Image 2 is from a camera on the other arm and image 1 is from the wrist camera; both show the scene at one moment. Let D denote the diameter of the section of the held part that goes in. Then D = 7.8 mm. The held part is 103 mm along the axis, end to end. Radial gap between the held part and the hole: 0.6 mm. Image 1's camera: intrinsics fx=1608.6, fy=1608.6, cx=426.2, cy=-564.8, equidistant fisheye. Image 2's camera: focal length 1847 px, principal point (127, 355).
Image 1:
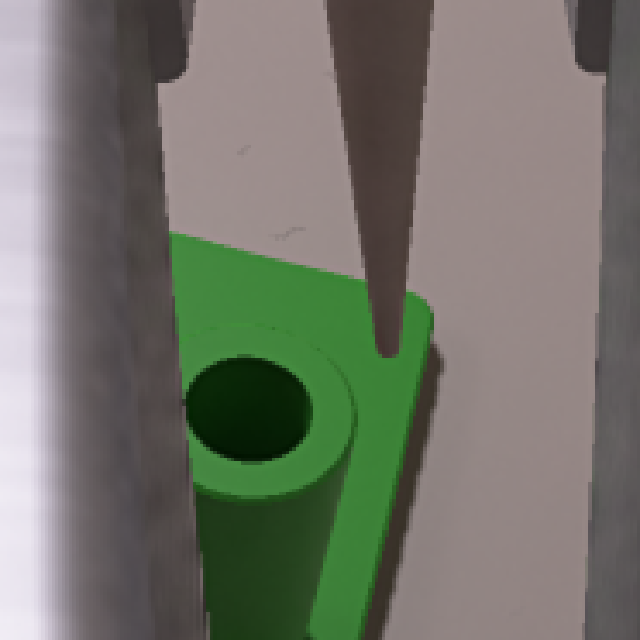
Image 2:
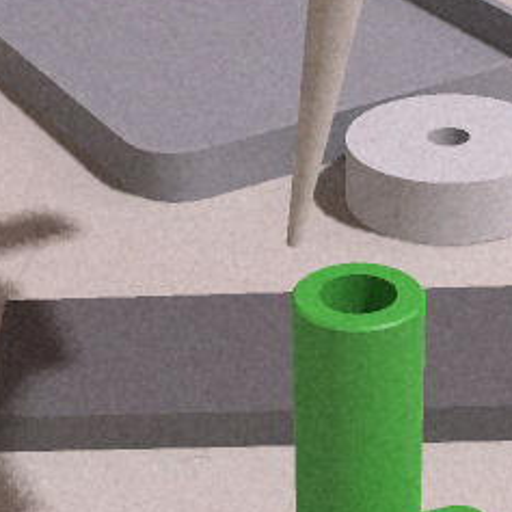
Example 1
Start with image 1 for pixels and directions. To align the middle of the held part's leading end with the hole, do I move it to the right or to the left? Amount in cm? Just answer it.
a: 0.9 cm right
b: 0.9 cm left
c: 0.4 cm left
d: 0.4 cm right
b
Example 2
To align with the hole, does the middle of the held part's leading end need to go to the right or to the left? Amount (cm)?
left, 0.9 cm
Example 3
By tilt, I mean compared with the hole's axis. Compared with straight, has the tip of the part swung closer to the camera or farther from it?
closer
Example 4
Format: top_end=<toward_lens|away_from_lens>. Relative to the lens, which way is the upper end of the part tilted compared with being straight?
top_end=away_from_lens
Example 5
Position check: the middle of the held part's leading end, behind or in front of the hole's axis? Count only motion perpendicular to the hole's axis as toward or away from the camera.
behind
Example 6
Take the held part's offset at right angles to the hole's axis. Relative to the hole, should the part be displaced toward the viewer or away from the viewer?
Toward the viewer
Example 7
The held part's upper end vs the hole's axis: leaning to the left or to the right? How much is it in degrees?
left, 9°
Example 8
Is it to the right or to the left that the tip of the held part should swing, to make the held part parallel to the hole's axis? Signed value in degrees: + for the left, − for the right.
9
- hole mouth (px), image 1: (248, 408)
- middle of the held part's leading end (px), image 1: (388, 349)
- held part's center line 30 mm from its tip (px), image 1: (380, 24)
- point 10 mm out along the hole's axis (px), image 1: (258, 338)
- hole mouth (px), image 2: (357, 293)
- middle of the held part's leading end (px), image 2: (293, 244)
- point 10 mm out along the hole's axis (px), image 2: (357, 217)
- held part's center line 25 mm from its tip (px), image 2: (329, 35)
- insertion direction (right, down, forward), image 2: [0.07, 0.85, 0.53]
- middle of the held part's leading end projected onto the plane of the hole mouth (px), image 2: (294, 316)
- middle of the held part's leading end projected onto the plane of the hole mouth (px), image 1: (371, 414)
